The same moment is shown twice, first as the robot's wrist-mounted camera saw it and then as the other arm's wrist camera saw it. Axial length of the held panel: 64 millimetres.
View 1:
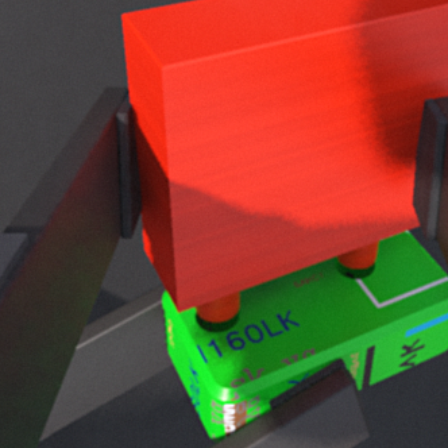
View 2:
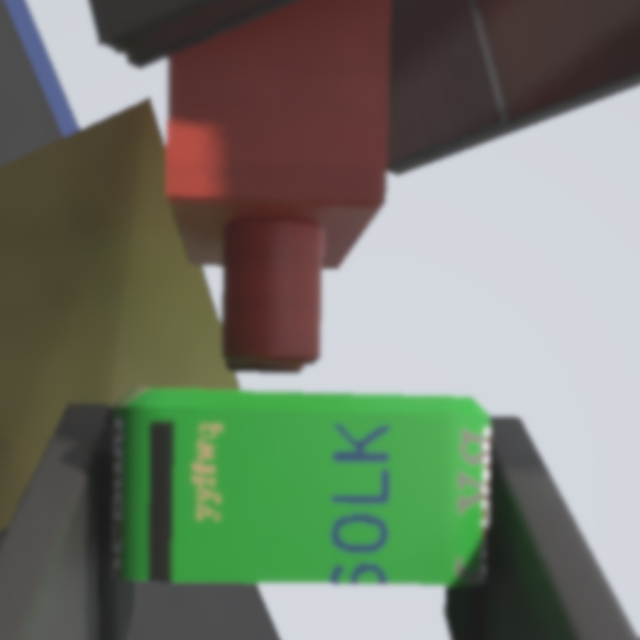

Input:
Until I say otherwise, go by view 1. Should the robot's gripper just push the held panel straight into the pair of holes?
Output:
Yes. It's lined up and straight, so slide it straight in.

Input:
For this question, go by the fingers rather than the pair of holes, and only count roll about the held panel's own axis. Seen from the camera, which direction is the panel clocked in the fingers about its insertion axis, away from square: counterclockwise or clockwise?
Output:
counterclockwise
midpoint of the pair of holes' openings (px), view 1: (289, 288)
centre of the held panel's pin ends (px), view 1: (289, 280)
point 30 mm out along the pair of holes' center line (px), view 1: (294, 179)
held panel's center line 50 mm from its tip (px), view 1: (299, 79)
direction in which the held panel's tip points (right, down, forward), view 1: [-0.07, 0.81, 0.58]
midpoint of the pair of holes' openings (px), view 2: (266, 393)
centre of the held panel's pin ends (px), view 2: (267, 368)
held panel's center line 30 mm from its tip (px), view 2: (272, 61)
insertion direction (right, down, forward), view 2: [-0.02, 1.00, 0.05]
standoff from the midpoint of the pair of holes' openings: 2 mm
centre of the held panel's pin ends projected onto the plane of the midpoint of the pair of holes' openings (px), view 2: (266, 393)
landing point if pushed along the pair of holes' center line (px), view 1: (289, 288)
